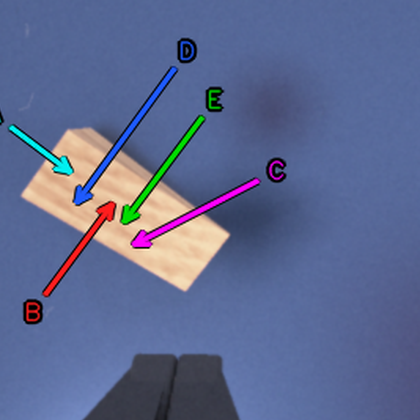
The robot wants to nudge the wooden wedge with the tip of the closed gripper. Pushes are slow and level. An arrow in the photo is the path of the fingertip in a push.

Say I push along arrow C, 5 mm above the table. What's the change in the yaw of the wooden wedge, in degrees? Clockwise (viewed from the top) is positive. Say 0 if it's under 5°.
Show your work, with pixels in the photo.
The push goes from (257, 181) to (134, 244).
In the photo, it goes mostly left.
The center of mass is at (114, 199).
The push's line passes below the center of mass.
Pushing left, below the center of mass, turns it clockwise.
Answer: 53
